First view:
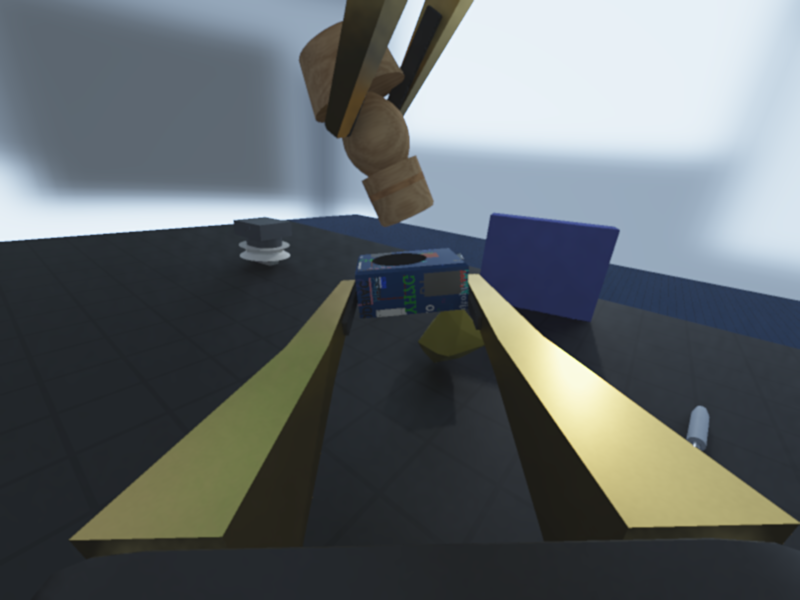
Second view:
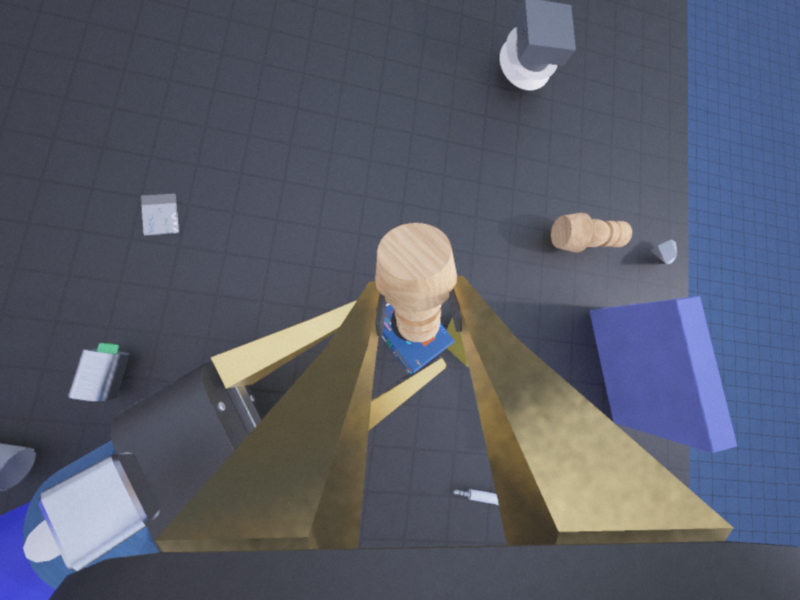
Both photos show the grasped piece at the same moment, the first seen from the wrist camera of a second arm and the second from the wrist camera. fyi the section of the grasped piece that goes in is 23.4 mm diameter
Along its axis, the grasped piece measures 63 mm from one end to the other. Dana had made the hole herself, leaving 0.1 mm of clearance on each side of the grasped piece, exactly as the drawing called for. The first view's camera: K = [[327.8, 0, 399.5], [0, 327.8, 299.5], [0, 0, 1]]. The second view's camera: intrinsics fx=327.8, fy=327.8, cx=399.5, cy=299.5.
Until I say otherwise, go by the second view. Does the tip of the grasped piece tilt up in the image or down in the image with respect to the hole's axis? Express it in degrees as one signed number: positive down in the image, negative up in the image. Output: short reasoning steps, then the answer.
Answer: Tip at (418,323)
50 mm back along its center line: (415,269)
If it were straight, that would be at (439,301)
The difference has a component of 32.7 px up in the image
At about 2.29 px/mm, that's 32.7 / 2.29 = 14.3 mm
Its back end leans asin(14.3 / 50) = 17° that way, so its tip points down in the image
Answer: 17
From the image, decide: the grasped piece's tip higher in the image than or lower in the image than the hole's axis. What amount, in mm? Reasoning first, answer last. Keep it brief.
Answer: Tip at (418,323), hole at (409,322)
Gap along the axis ≈ 18.0 mm
Pushed straight in, it lands at (413,329)
Its miss has a component of 7.0 px down in the image
Scale that way ≈ 1.62 px/mm
Offset = 7.0 / 1.62 = 4.3 mm
Answer: Lower, 4.3 mm
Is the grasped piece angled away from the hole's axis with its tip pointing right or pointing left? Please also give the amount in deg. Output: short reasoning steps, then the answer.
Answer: Tip at (418,323)
50 mm back along its center line: (415,269)
If it were straight, that would be at (439,301)
The difference has a component of 22.0 px left
At about 2.36 px/mm, that's 22.0 / 2.36 = 9.3 mm
Its back end leans asin(9.3 / 50) = 11° that way, so its tip points right
Answer: Right, 11 deg
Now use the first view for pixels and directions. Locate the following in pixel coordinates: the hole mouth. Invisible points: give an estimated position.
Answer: (399,259)
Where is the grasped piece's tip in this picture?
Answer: (408,215)
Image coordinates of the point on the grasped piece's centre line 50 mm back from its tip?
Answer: (353,84)
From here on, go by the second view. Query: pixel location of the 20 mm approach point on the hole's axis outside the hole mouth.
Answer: (415,315)
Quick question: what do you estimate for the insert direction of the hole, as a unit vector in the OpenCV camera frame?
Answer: [-0.12, 0.25, 0.96]
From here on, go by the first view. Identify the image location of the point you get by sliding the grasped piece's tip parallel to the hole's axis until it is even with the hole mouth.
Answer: (410,258)
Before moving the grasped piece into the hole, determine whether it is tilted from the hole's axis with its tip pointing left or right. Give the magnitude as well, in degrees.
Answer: Right, 20 deg
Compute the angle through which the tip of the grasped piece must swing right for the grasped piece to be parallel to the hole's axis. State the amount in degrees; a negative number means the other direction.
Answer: -20
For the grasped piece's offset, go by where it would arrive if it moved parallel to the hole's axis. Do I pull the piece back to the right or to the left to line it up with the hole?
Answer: left
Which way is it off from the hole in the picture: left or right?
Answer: Right
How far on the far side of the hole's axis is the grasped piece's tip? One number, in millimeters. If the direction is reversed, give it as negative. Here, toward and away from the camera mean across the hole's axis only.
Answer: -0.4
